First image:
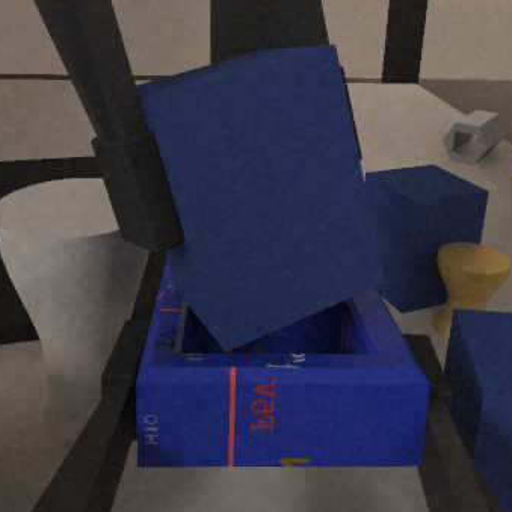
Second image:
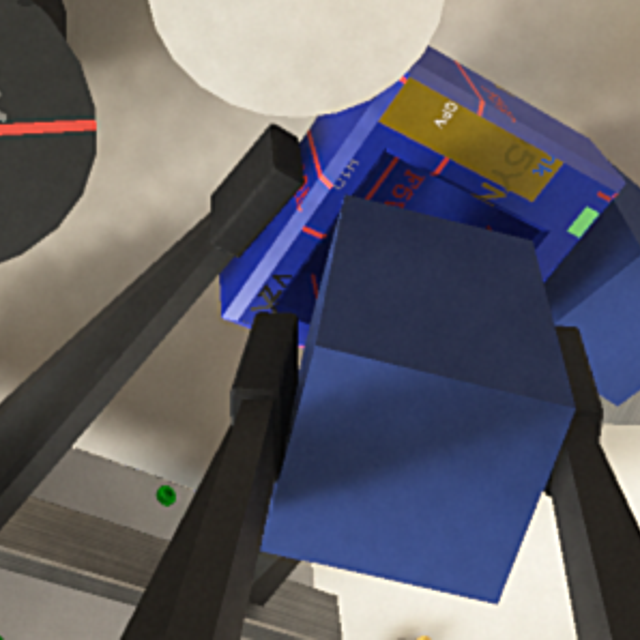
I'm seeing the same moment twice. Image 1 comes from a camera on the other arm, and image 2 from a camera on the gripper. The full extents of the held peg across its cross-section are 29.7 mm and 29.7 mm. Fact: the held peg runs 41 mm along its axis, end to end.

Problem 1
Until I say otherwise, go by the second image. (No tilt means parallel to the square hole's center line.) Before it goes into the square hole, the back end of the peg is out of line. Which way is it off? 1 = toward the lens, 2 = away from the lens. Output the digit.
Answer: 1
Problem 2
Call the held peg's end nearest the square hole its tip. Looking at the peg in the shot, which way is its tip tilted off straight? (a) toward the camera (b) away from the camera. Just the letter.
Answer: b
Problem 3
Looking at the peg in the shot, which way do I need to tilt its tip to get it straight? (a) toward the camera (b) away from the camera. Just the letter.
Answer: a
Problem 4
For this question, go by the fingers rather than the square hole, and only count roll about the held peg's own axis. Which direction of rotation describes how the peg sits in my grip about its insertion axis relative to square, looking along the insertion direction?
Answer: Clockwise
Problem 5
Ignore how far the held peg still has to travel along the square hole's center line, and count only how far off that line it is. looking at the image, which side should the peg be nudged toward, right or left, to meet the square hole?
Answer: right
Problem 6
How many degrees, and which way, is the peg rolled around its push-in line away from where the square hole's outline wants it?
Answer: 19.3° counterclockwise.
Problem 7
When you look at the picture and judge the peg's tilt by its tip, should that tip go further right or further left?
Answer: The tip should go further left.
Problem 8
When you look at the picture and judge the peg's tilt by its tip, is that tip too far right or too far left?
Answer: The tip is too far right.
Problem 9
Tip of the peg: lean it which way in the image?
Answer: Left
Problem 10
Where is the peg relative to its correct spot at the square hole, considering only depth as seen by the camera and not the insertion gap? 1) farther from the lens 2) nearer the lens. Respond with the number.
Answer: 1
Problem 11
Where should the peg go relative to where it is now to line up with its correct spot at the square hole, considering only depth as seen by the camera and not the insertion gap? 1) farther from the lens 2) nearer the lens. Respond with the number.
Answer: 2
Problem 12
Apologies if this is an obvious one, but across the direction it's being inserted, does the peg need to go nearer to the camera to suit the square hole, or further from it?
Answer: nearer
